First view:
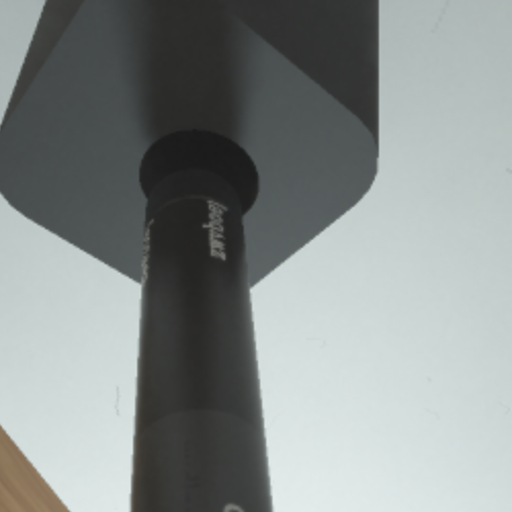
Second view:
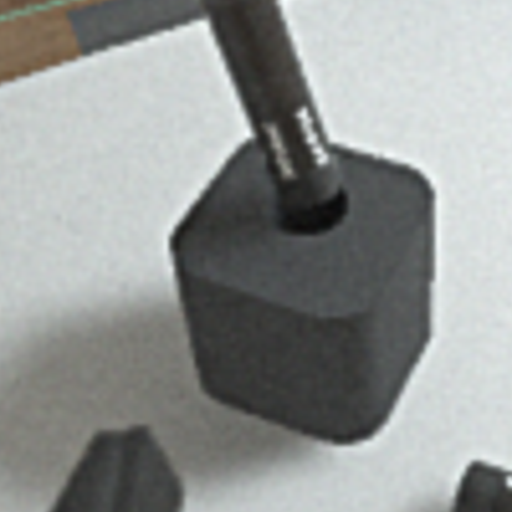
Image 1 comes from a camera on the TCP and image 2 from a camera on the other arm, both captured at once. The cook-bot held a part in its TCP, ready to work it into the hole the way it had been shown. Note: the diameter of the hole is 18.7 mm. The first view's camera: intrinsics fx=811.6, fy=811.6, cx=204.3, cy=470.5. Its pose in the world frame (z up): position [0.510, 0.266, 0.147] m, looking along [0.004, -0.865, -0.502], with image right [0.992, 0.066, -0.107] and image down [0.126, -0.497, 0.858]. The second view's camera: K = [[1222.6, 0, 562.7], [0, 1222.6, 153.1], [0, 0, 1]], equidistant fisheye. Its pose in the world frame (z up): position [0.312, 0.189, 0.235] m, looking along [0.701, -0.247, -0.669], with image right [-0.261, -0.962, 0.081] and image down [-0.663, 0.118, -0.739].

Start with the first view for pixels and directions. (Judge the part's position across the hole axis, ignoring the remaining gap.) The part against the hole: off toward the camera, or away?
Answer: away

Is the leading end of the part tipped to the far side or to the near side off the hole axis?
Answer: Far side

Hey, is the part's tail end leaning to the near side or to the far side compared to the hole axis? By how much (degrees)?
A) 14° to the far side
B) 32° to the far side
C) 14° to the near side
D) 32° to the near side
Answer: C

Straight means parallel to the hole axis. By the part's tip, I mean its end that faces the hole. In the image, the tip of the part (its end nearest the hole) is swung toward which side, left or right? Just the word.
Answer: left

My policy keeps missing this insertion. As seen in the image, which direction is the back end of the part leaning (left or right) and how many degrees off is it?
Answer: Right, 6 degrees
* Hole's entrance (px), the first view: [199, 182]
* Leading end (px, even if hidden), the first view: [193, 211]
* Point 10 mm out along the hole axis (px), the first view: [191, 227]
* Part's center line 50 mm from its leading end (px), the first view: [199, 442]
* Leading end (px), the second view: [311, 188]
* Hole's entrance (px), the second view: [307, 205]
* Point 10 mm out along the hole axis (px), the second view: [304, 172]
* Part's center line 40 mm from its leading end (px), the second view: [252, 37]
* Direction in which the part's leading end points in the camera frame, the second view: [0.17, 0.76, 0.62]
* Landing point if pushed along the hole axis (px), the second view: [312, 205]
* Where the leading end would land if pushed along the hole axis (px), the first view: [197, 188]
